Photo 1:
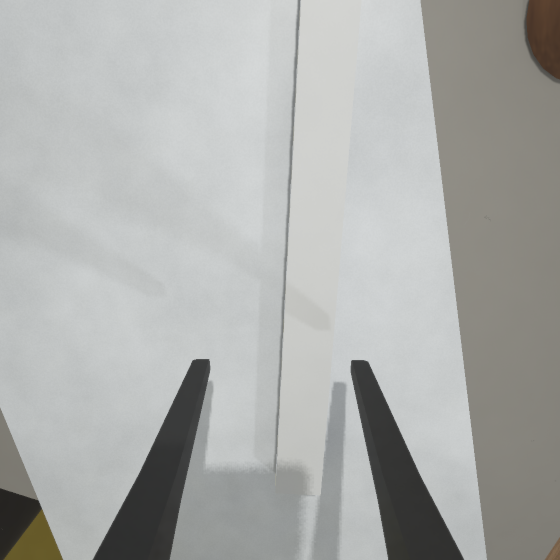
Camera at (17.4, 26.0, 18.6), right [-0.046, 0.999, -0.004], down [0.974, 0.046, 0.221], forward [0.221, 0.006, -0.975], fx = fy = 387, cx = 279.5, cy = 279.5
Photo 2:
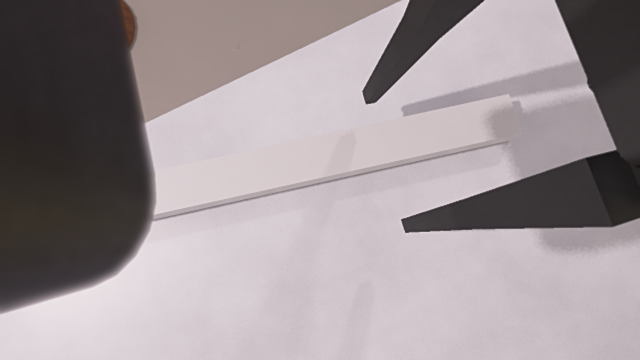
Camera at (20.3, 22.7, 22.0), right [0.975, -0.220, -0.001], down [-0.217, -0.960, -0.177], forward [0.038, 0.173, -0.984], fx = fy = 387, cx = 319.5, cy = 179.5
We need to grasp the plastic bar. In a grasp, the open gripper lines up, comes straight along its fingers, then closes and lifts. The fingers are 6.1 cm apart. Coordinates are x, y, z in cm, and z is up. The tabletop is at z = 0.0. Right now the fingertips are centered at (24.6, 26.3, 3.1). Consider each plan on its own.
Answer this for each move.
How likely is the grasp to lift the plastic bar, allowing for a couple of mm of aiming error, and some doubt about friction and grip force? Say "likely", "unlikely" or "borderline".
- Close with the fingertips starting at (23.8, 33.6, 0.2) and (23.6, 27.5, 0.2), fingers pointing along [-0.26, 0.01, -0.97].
unlikely
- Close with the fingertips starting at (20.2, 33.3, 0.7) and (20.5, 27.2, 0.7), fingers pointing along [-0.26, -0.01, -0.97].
unlikely
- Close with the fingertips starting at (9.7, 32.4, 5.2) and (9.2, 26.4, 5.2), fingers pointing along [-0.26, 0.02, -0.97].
unlikely
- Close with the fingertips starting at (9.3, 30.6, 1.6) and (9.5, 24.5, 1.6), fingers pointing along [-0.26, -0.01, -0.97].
borderline
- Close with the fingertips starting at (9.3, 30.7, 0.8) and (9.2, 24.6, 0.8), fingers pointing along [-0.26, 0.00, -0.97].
likely
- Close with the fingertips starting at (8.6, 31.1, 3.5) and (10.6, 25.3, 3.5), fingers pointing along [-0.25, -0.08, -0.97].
unlikely
